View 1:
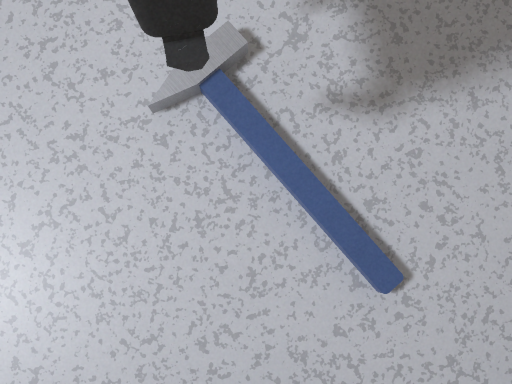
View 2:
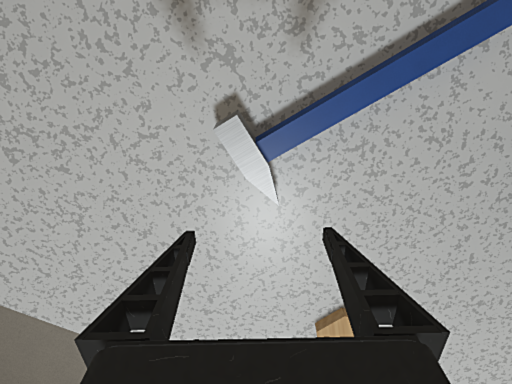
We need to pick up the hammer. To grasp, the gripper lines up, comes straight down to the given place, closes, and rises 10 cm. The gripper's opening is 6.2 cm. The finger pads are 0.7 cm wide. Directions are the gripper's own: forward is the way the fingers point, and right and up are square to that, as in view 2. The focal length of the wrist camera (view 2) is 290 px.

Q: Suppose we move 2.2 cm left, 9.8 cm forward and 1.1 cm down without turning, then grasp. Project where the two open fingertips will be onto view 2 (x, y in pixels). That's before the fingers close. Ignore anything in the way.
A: (191, 177) and (268, 175)

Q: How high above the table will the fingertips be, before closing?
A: 2.4 cm

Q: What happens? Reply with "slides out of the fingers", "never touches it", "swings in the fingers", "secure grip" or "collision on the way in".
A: never touches it

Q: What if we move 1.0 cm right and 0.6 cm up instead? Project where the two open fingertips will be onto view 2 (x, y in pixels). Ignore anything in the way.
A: (215, 226) and (345, 223)

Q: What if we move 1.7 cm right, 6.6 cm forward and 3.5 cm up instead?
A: (234, 129) and (332, 127)
